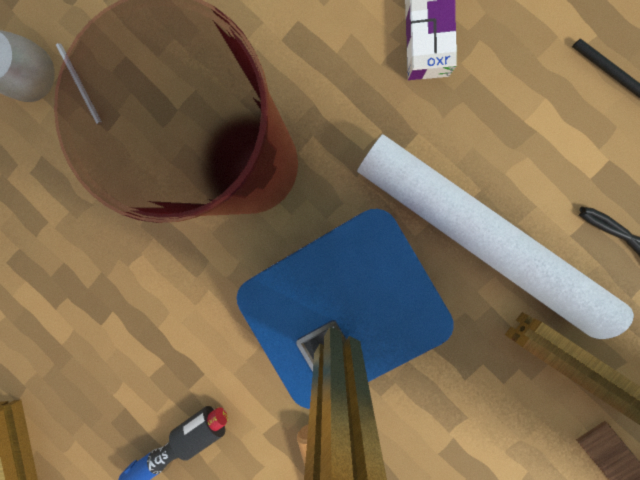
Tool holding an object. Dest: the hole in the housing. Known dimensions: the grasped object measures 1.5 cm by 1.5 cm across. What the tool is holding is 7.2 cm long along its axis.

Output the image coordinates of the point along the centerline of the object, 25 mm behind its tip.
[339, 389]

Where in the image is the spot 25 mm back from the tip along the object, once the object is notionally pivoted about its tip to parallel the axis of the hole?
[335, 378]

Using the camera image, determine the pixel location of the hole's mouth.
[326, 351]

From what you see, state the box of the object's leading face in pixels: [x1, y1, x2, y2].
[314, 326, 360, 367]

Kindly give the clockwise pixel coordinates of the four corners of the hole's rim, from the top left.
[303, 344], [332, 328], [349, 357], [320, 373]

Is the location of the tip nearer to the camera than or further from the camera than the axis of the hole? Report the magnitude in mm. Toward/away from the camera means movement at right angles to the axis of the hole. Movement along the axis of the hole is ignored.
nearer, 3.3 mm

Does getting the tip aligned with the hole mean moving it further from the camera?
yes

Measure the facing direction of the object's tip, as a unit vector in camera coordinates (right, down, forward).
[0.03, -0.21, 0.98]

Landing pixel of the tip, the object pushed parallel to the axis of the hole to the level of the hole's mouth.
[337, 345]

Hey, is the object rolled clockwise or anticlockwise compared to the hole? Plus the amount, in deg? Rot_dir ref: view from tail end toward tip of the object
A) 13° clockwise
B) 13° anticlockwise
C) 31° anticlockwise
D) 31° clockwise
C

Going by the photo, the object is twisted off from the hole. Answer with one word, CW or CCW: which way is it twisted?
CCW

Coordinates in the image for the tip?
[337, 347]

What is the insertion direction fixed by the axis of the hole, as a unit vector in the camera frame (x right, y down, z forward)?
[0.09, -0.05, 0.99]

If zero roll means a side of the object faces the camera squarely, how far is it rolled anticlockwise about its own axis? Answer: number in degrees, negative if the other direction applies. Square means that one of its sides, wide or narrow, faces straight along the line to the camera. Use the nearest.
-31

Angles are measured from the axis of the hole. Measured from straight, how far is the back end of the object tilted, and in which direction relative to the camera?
8°, away from the camera

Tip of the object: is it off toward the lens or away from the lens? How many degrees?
Toward the lens, 8°
